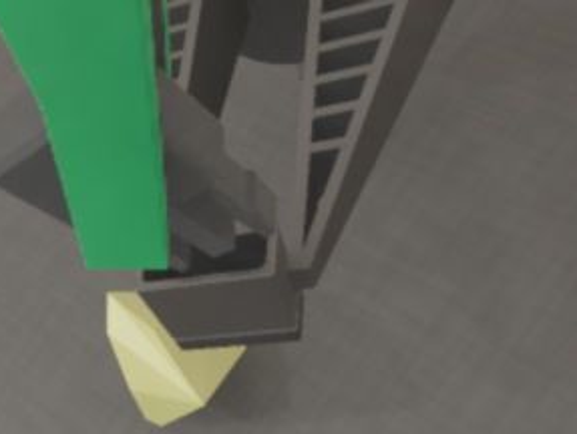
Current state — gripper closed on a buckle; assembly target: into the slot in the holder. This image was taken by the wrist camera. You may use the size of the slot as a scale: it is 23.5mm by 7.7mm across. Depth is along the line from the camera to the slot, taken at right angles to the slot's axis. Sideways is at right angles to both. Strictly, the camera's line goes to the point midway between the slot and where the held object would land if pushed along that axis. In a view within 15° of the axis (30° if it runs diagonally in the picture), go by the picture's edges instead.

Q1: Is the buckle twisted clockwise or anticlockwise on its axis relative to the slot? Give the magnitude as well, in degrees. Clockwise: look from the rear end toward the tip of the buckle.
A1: anticlockwise, 1°
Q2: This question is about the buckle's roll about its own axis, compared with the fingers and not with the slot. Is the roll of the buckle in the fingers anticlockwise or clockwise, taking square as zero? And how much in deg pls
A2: clockwise, 10°
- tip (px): [225, 235]
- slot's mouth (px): [203, 257]
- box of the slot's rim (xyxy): [141, 229, 269, 283]
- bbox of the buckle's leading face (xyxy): [180, 194, 276, 272]
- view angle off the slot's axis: 42°
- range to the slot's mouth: 12.1 cm
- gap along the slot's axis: 4.0 mm
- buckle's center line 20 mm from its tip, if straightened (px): [181, 144]
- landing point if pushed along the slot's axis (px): [232, 250]
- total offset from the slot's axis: 5.5 mm
